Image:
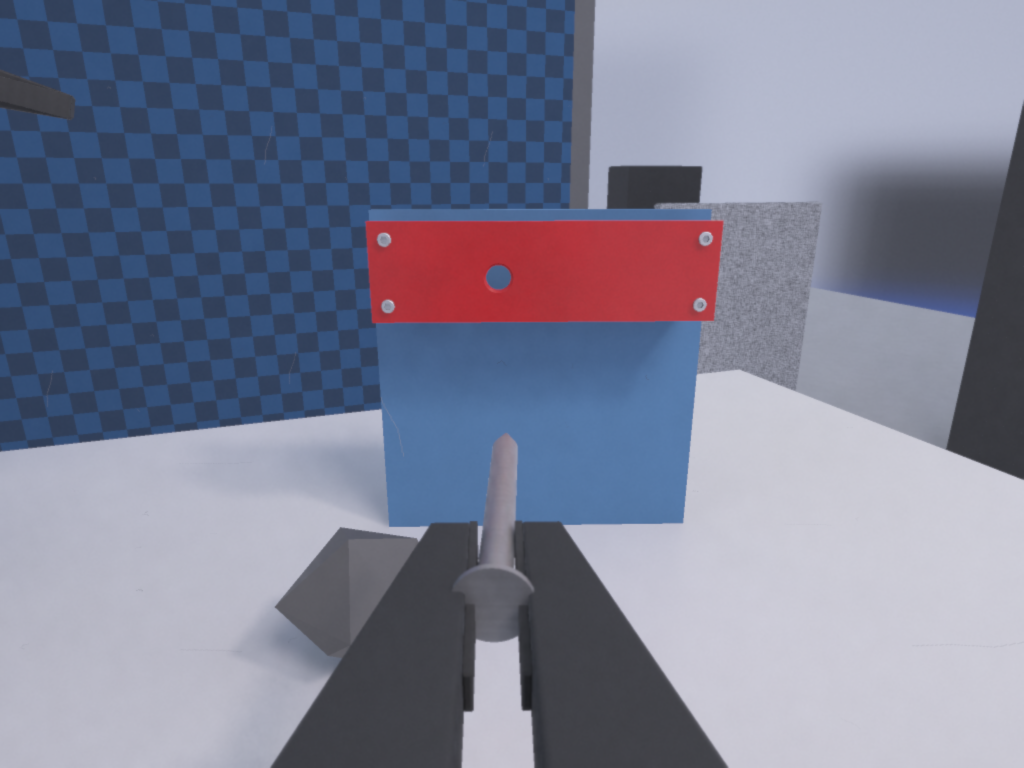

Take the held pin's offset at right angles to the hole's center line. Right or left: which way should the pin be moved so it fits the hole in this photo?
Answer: left

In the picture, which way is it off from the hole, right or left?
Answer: right

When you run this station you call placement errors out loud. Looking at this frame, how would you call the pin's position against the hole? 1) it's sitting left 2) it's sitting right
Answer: 2

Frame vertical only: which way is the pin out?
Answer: Toward the bottom

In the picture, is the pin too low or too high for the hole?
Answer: It's too low in the picture.

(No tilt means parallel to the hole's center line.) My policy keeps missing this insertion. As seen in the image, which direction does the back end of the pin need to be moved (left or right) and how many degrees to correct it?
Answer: Right, 3 degrees
